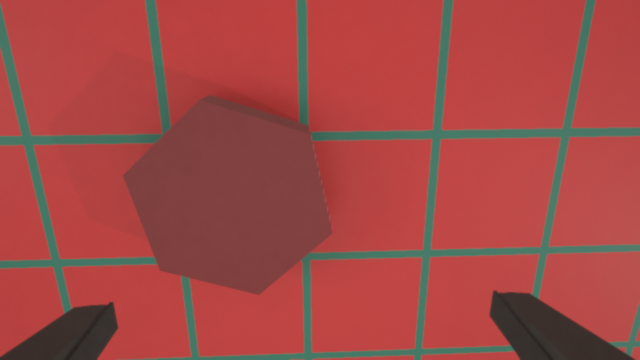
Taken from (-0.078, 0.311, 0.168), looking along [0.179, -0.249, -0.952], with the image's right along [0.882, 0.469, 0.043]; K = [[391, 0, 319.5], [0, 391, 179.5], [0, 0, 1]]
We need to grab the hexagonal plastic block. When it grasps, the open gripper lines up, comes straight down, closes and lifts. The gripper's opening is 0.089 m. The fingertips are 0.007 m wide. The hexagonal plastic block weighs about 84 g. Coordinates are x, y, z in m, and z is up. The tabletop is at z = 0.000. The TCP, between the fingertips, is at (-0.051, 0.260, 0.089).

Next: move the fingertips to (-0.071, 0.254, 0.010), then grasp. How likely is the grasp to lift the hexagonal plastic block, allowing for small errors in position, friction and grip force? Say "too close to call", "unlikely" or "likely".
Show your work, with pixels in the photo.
Open fingertips: (148, 189) and (359, 185)
Their height above the table: 0.010 m
Way in: a finger hits the hexagonal plastic block at (141, 204).
Answer: unlikely
